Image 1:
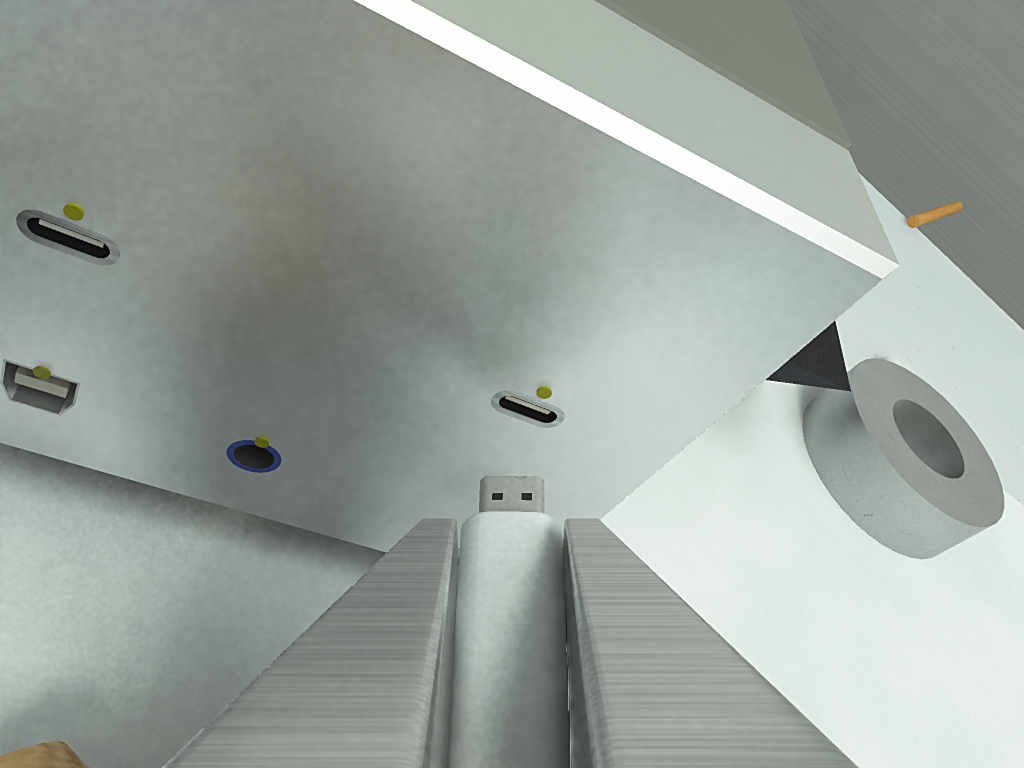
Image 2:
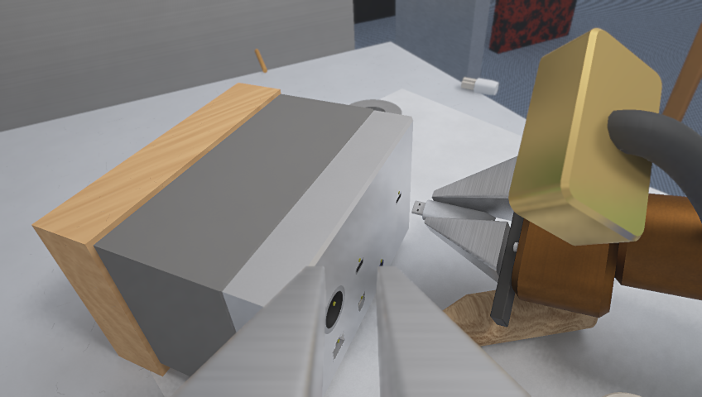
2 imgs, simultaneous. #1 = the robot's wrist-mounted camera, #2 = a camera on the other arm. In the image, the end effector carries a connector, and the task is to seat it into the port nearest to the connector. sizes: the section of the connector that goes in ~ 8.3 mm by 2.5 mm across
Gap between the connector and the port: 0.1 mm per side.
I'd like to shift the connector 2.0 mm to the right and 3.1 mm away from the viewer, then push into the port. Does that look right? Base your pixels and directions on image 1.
Not yet. That move goes the wrong way. Turn the connector 29° clockwise, as seen from its rear end. Shift the connector 2.0 mm to the right and 3.1 mm toward the viewer. Then guide it straight in.
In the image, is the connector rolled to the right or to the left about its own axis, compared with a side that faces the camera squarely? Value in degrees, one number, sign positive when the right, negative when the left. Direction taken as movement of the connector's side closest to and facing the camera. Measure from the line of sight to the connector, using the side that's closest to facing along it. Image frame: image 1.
0
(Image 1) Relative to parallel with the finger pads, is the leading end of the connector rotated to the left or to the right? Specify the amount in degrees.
Right, 1°
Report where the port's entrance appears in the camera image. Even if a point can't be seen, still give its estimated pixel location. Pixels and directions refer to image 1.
(528, 409)
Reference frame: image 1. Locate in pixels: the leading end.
(512, 480)
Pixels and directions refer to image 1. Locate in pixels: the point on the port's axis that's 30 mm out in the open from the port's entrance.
(527, 617)
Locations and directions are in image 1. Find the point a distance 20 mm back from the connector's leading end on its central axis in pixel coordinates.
(510, 625)
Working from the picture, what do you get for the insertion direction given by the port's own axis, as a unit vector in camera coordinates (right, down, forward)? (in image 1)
[0.02, -0.75, 0.66]
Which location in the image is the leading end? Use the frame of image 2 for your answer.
(413, 206)
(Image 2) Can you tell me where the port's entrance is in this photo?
(398, 198)
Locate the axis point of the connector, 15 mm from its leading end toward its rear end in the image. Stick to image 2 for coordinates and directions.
(438, 212)
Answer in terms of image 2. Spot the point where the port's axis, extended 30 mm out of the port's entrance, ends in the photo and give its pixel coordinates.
(448, 209)
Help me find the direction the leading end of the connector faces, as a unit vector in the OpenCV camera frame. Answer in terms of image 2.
[-0.91, -0.22, 0.35]
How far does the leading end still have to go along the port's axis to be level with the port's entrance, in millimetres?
9.4 mm
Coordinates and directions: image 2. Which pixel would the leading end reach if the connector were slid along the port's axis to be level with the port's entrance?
(398, 203)
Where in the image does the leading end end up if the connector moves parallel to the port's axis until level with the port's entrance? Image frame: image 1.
(513, 424)
